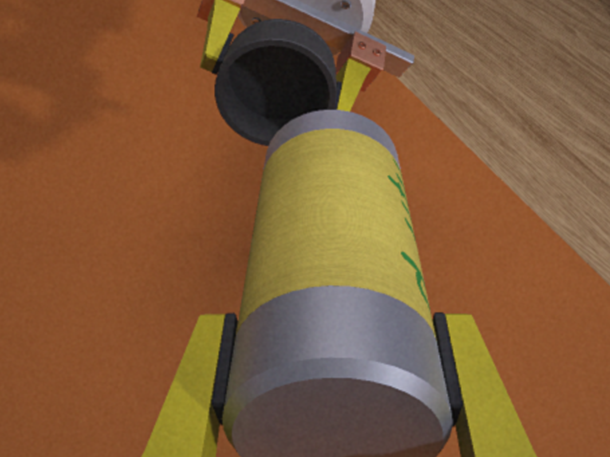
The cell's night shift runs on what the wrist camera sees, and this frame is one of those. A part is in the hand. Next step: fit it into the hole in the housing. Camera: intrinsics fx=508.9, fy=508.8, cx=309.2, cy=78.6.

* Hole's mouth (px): (275, 96)
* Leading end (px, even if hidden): (331, 162)
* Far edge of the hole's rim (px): (272, 141)
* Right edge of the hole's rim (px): (329, 100)
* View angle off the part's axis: 38 degrees
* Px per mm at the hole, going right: 2.5
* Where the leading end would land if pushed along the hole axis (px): (329, 88)
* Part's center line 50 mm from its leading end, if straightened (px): (334, 294)
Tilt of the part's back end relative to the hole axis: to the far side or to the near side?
Far side
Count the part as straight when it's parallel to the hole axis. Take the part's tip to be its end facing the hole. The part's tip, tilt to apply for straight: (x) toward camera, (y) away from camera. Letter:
y
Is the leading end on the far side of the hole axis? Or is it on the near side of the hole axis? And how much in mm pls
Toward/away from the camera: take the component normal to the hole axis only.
Near side, 5 mm
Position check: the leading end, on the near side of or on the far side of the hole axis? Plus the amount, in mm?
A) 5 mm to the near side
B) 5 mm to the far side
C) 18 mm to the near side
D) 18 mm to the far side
A
